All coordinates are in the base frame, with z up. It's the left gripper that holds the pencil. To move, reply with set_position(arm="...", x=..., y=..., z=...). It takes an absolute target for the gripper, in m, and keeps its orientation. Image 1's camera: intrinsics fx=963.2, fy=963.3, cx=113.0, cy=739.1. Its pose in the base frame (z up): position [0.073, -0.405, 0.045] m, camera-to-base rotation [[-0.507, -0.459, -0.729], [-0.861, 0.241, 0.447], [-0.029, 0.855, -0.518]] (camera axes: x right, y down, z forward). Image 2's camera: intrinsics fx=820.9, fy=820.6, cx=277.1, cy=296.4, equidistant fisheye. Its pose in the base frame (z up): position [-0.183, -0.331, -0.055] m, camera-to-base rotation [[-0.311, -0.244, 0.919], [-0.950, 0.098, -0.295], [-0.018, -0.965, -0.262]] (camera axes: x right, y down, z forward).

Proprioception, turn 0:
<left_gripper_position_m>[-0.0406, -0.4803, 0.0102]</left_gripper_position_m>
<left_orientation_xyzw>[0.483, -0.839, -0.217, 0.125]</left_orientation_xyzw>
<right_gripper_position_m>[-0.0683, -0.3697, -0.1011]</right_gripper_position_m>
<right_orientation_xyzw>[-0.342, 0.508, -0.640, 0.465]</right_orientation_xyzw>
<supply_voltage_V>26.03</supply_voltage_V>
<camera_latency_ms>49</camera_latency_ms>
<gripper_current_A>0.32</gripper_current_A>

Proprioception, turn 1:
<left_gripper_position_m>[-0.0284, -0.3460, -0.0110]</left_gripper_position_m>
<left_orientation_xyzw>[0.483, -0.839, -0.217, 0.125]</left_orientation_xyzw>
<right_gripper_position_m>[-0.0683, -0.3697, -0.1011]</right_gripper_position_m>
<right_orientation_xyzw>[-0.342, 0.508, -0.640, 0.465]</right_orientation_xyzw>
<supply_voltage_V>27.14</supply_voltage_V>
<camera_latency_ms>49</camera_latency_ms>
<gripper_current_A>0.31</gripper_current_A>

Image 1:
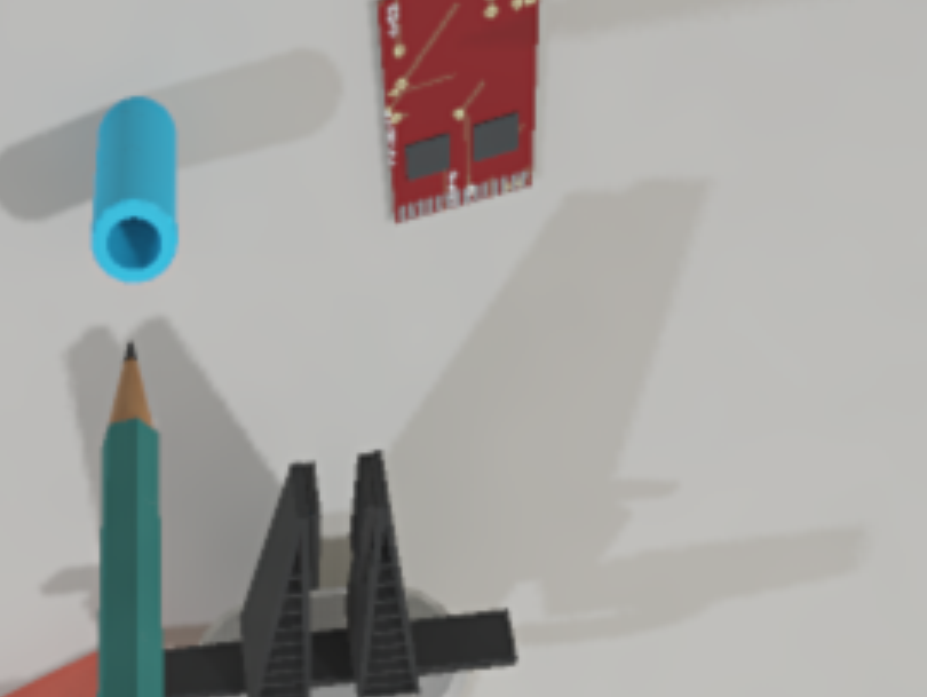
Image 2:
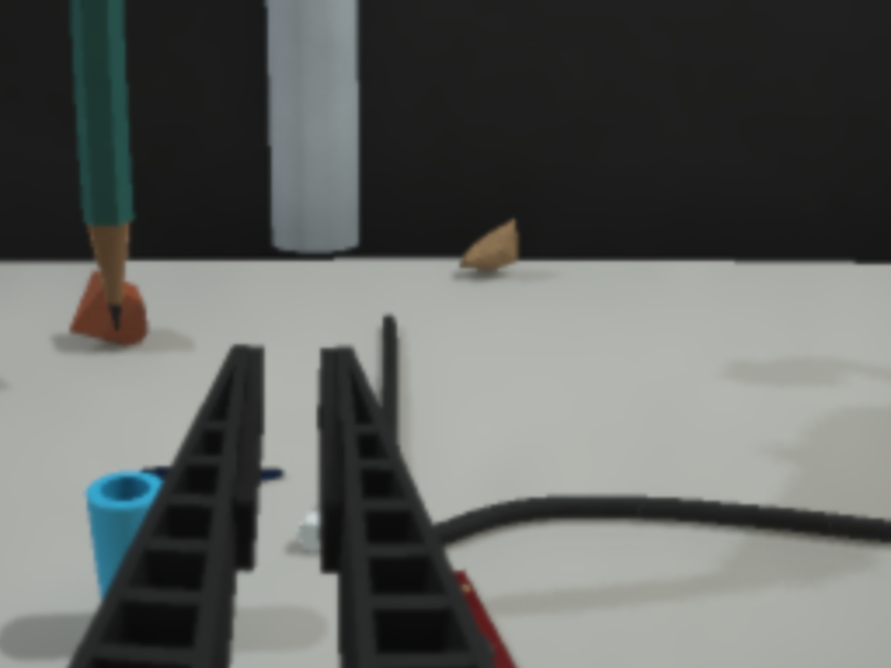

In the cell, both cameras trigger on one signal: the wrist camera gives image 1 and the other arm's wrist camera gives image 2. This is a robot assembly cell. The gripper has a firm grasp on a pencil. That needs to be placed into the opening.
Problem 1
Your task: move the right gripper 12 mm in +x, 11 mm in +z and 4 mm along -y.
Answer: set_position(arm="right", x=-0.0563, y=-0.3737, z=-0.0901)

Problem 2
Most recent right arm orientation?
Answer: [-0.342, 0.508, -0.640, 0.465]
